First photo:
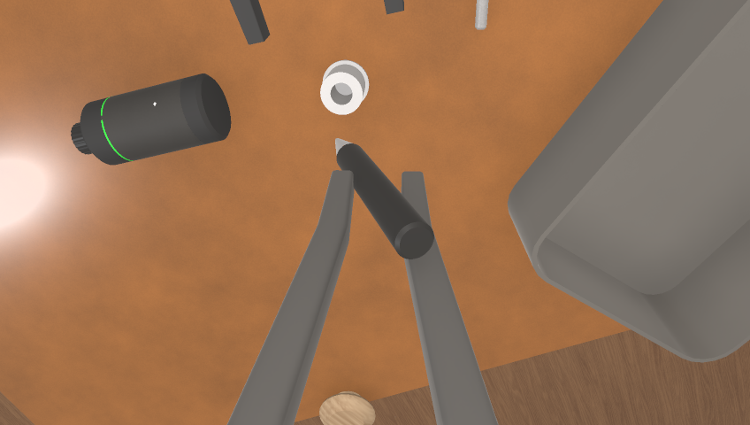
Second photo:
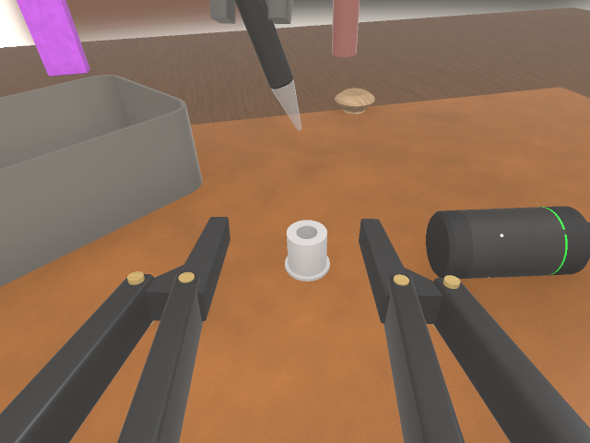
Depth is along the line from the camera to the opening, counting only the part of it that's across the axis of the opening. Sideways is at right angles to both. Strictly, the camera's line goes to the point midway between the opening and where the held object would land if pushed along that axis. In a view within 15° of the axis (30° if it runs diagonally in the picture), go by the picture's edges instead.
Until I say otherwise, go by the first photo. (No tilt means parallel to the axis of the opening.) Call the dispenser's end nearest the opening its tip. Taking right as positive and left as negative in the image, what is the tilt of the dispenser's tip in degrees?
-17°
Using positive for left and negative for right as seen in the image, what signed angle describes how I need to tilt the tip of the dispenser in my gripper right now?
-17°
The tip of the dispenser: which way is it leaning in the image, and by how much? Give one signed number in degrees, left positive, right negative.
17°
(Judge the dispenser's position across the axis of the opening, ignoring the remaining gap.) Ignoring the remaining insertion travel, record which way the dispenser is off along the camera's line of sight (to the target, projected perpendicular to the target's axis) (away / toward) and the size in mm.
Away, 5 mm
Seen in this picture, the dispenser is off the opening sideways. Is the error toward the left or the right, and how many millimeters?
Toward the right, 6 mm
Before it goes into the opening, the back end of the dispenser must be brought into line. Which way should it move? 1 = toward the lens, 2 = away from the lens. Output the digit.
2
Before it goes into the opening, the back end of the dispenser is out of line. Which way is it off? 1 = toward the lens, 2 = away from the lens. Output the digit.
1
